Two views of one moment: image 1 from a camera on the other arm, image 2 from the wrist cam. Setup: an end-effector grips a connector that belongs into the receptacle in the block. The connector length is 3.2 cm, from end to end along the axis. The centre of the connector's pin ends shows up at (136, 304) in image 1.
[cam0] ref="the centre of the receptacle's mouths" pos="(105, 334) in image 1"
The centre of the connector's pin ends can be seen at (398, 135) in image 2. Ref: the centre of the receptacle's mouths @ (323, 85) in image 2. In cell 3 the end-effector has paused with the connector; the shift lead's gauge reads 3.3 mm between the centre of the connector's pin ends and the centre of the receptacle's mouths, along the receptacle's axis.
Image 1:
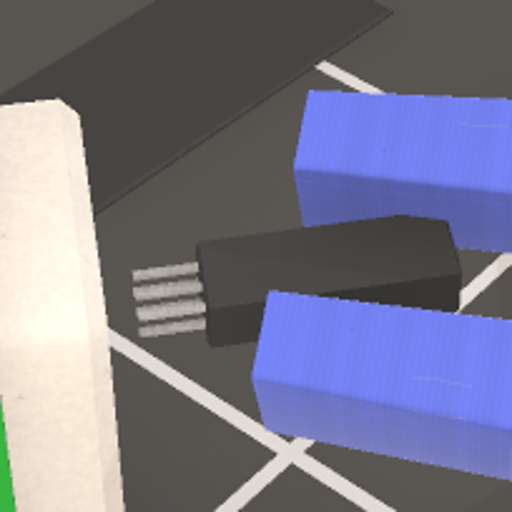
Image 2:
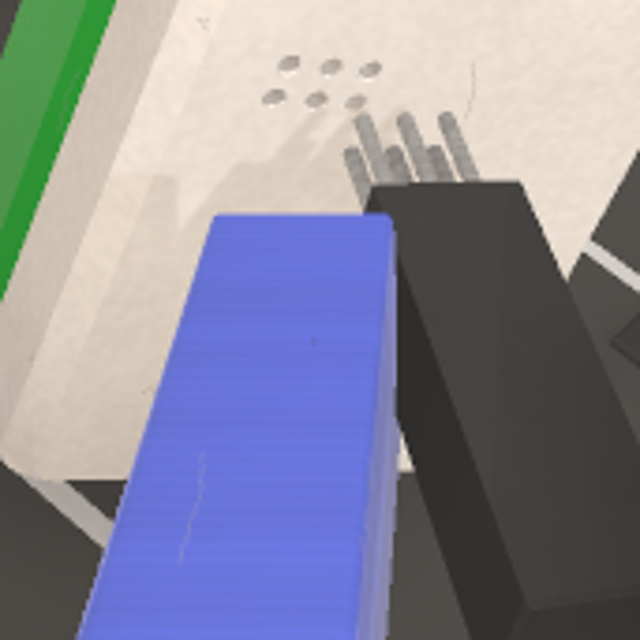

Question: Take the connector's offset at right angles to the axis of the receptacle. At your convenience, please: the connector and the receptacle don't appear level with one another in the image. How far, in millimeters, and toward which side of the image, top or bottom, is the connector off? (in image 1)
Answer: Toward the top, 2.5 mm
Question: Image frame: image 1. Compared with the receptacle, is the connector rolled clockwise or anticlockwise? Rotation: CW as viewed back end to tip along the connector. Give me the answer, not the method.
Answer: Anticlockwise
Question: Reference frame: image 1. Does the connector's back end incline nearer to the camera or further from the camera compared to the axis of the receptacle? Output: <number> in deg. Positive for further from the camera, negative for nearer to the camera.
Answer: 0
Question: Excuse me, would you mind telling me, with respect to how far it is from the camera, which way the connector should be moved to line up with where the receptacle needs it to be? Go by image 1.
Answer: Nearer the camera
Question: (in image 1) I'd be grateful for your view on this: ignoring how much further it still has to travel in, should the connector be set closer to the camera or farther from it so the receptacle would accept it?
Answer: closer
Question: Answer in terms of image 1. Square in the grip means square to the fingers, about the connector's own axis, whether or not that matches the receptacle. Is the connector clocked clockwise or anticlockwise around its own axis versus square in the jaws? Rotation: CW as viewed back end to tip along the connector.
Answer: Clockwise
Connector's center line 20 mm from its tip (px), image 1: (338, 276)
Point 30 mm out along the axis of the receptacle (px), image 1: (411, 291)
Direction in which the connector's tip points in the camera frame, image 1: [-0.97, 0.11, -0.23]
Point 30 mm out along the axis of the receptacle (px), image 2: (485, 536)
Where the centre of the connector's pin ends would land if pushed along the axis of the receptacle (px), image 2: (383, 95)
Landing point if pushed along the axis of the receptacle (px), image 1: (102, 309)
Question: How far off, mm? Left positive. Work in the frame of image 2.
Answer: -3.0 mm
